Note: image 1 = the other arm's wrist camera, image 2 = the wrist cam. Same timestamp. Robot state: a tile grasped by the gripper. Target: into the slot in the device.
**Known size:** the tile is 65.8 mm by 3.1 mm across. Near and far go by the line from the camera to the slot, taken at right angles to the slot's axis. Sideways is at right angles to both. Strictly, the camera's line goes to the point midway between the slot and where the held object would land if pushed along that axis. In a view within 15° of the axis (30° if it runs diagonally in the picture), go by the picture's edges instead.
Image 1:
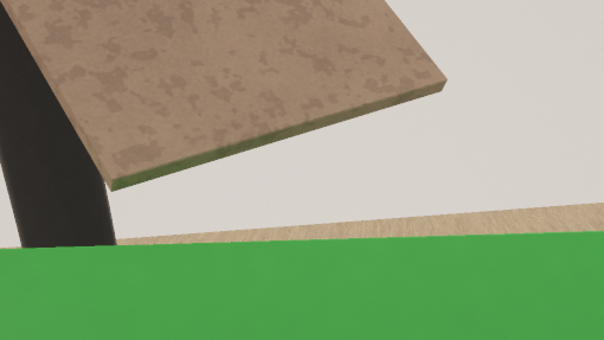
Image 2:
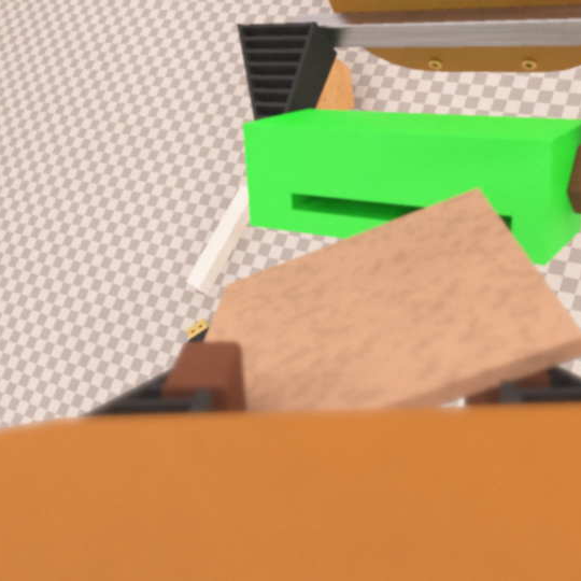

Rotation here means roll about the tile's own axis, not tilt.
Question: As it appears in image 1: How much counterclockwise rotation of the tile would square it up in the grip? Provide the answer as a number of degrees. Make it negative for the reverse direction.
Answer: 20
